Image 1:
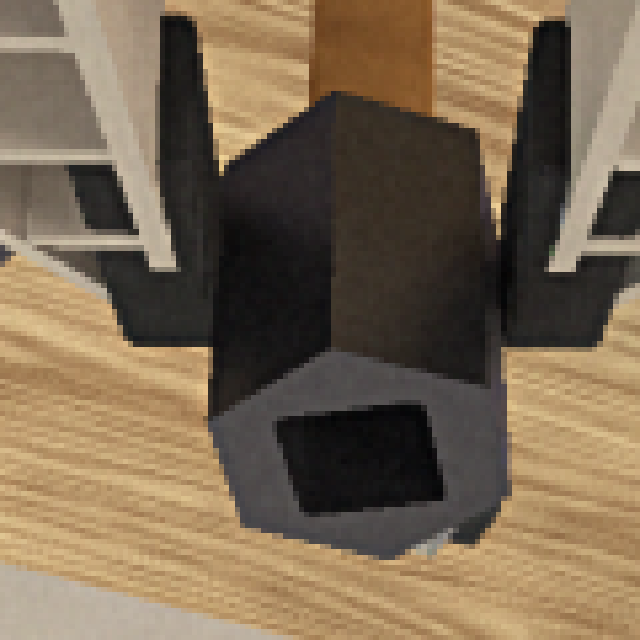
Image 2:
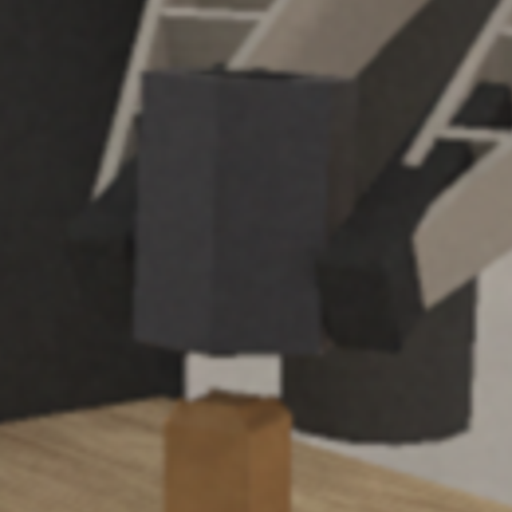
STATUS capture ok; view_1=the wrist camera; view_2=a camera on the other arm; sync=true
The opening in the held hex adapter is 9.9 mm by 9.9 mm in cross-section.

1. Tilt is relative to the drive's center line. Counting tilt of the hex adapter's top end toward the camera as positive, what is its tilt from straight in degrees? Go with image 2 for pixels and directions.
-2°
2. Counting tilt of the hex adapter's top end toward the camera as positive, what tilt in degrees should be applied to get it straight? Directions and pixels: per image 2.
2°
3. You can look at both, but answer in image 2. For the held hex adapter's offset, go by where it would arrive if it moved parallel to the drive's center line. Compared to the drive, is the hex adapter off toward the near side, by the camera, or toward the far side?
Toward the far side, 3.7 mm.
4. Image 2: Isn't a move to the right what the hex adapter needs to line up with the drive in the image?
No
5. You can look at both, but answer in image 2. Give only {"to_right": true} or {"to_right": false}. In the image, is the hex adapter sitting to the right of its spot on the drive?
{"to_right": true}
